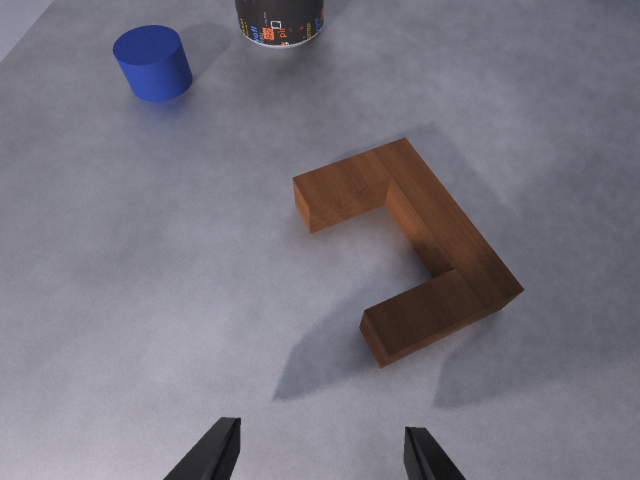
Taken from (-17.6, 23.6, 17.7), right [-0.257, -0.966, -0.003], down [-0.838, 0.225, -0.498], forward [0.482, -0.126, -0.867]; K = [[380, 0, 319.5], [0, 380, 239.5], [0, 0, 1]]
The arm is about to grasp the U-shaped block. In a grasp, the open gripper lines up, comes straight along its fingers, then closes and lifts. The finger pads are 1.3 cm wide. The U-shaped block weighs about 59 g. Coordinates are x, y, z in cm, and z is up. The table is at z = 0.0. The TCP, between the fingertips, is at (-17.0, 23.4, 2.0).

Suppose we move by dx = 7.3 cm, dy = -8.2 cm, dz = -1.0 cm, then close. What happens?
It's held firmly, and lifts cleanly.
